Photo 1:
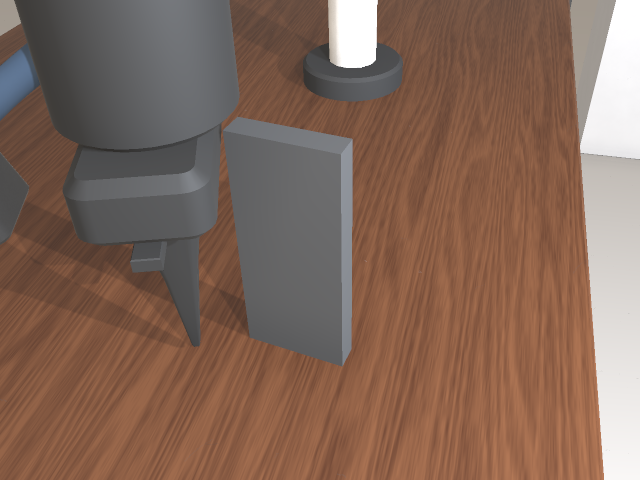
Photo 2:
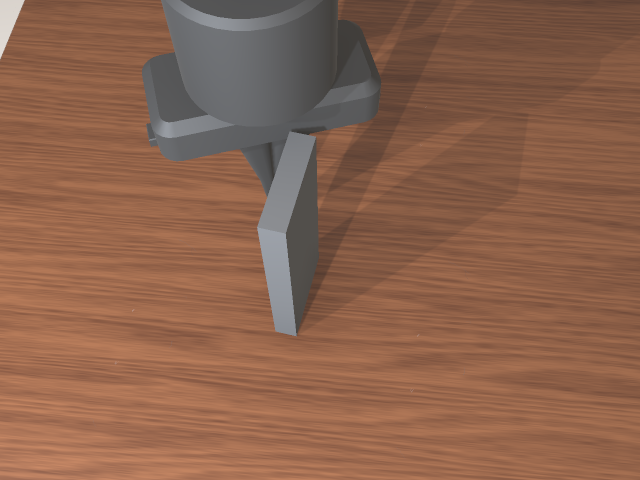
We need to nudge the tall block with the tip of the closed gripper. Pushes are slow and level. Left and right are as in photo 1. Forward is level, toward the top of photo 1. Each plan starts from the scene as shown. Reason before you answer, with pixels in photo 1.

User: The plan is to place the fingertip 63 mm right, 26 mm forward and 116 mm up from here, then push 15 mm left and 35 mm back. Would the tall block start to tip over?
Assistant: Center of mass: (294, 251)
Path: (308, 120) to (269, 162)
The push is 123 mm up, and the edge of the base is 7 mm past the center of mass.
Tipping takes table friction over about 0.1, and most tables have more.
Answer: Yes.

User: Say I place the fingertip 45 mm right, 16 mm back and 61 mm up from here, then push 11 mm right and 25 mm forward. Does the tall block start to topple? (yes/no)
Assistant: Center of mass: (294, 251)
Path: (271, 276) to (296, 241)
The push is 67 mm up, and the edge of the base is 7 mm past the center of mass.
Tipping takes table friction over about 0.1, and most tables have more.
Answer: yes
